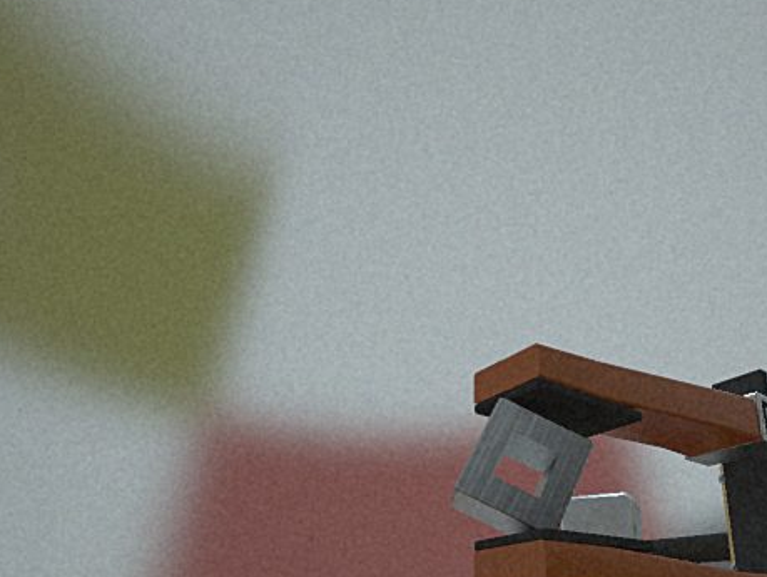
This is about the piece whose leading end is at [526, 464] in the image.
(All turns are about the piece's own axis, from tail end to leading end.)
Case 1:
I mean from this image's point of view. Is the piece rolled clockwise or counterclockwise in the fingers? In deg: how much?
26° clockwise
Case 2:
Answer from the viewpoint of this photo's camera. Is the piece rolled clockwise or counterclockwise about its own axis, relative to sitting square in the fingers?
Clockwise
